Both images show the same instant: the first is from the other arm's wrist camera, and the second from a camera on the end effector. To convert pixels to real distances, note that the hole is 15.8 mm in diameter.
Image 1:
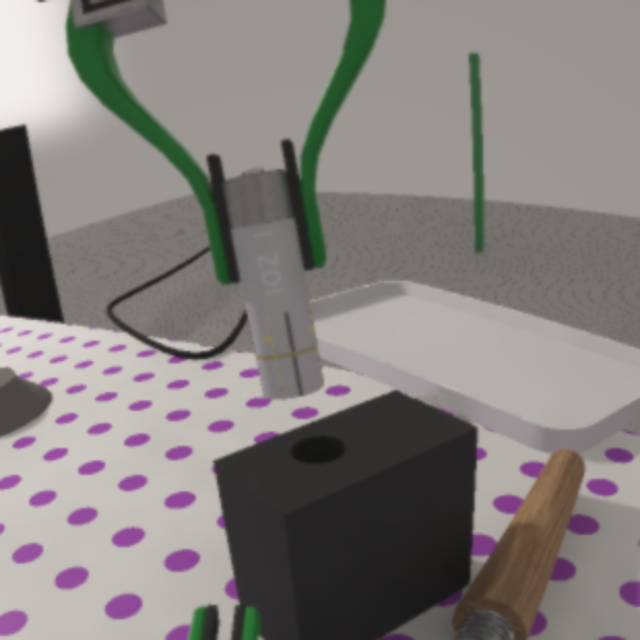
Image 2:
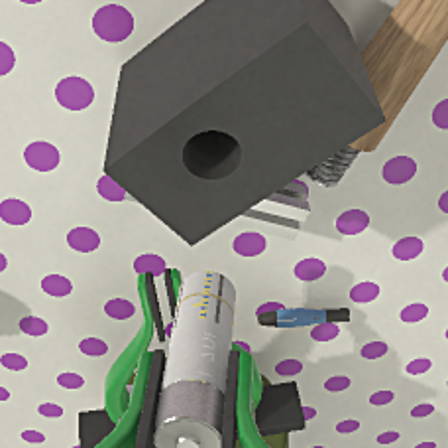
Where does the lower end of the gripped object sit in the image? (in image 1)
(294, 391)

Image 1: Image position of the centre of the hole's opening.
(318, 449)

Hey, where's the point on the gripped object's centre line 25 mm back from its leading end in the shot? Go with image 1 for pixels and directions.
(274, 284)

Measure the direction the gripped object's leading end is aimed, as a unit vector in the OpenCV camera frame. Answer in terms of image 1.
[0.17, 0.91, 0.37]

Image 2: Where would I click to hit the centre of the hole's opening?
(212, 155)

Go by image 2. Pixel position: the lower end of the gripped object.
(207, 292)

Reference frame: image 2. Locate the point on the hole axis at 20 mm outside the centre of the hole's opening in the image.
(213, 204)

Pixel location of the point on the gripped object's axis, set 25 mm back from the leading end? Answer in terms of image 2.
(198, 359)

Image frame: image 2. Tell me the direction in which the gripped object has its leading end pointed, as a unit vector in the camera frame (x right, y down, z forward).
[0.00, -0.54, 0.84]

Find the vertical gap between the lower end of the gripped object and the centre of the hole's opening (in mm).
27.9

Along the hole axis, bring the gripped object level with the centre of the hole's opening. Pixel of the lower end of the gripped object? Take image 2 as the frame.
(205, 220)

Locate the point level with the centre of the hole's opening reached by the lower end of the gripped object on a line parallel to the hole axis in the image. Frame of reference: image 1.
(304, 493)

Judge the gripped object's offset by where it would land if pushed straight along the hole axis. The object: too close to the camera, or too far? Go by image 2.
Too far

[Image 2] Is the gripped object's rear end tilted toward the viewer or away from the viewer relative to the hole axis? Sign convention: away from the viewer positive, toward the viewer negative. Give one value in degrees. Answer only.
-10

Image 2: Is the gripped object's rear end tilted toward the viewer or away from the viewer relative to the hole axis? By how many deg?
10 deg toward

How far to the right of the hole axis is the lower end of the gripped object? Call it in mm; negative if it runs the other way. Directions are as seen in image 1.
-4.8

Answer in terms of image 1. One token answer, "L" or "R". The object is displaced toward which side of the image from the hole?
L
